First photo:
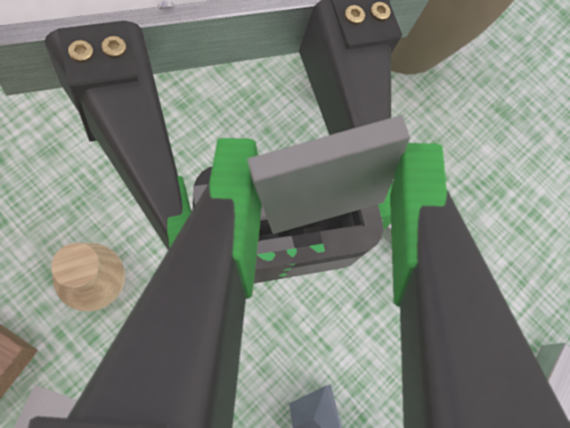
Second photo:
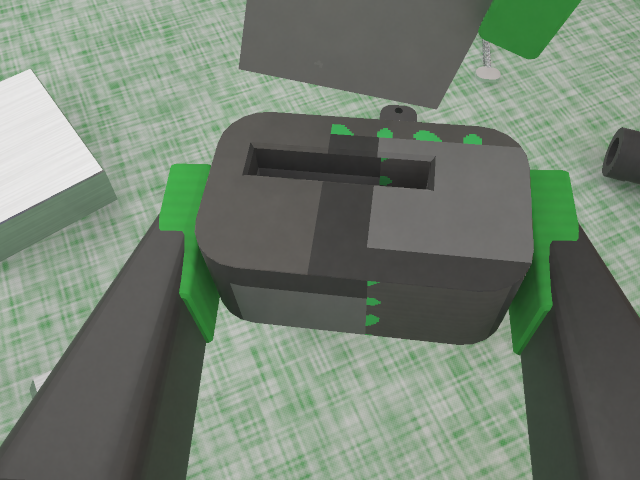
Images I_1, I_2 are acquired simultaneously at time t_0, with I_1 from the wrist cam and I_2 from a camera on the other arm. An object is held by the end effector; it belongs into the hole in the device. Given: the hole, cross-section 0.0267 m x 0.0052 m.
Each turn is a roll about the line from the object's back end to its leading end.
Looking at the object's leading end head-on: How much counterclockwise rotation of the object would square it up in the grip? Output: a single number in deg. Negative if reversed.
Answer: +19
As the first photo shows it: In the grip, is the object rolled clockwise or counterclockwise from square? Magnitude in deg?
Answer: Counterclockwise, 19 deg
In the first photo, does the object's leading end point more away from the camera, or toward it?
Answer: Away
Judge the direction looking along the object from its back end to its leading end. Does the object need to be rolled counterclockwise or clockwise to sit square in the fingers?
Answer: Clockwise
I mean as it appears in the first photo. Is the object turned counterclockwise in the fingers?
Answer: Yes
